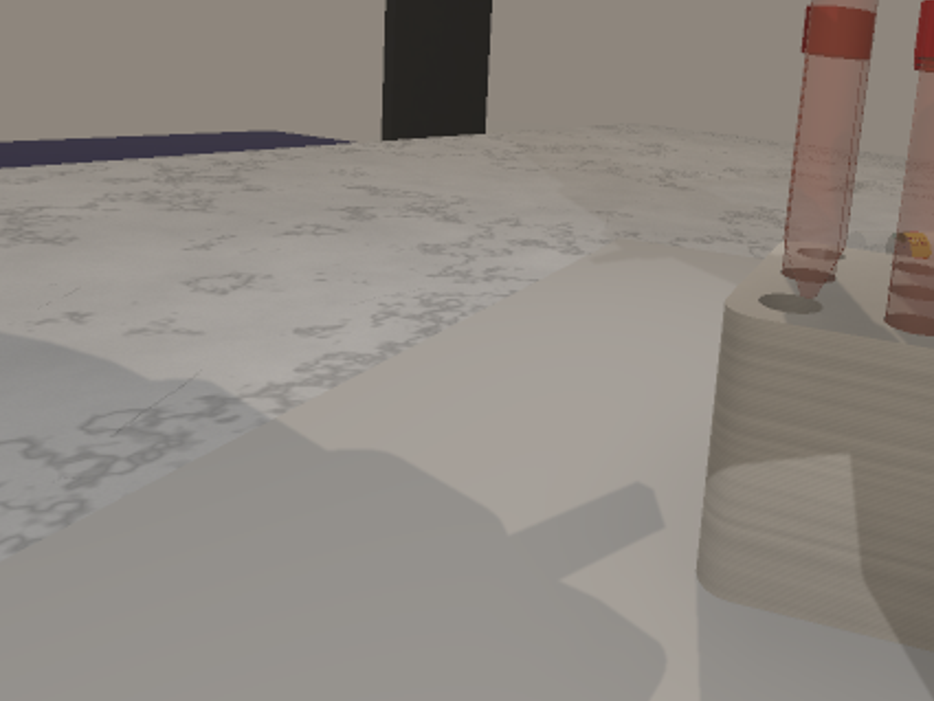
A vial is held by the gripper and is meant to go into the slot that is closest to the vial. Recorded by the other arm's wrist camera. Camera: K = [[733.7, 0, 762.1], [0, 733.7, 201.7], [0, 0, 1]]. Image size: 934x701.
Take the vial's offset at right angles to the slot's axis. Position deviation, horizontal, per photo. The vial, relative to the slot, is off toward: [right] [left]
Right

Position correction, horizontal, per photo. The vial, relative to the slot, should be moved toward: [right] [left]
Left
